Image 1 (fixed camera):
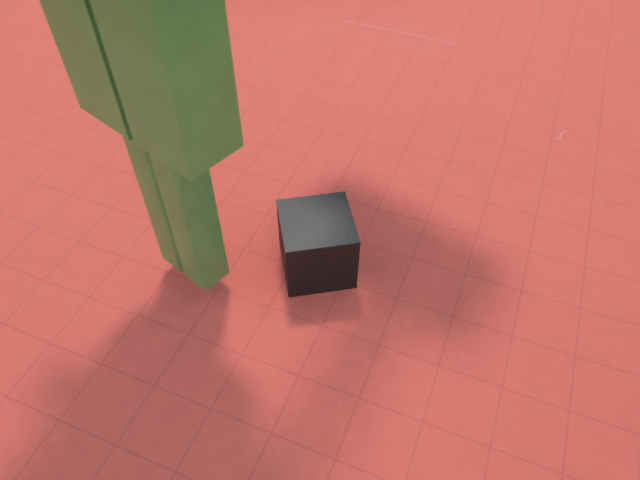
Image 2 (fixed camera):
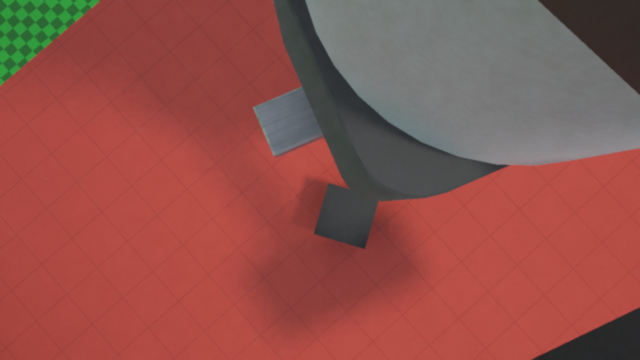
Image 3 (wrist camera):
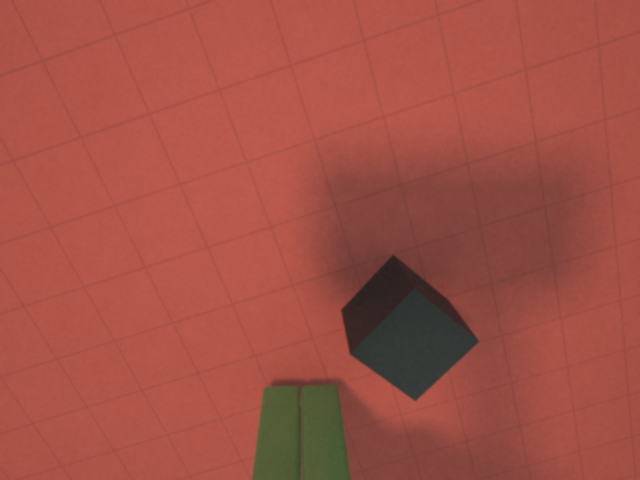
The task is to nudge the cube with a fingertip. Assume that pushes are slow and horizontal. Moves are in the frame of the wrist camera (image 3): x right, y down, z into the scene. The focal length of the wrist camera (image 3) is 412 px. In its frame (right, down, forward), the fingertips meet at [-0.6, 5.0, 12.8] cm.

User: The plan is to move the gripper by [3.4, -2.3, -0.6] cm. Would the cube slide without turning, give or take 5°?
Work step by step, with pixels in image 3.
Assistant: The push goes from [301, 400] to [416, 329].
In image 3, it goes mostly right.
The center of mass is at [403, 324]. Projected to the push's height, it's at [399, 314].
The push's line passes below the center of mass.
Pushing right, below the center of mass, turns it counterclockwise.
Answer: No.

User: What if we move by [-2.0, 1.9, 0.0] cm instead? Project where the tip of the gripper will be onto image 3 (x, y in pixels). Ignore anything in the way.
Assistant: [238, 461]
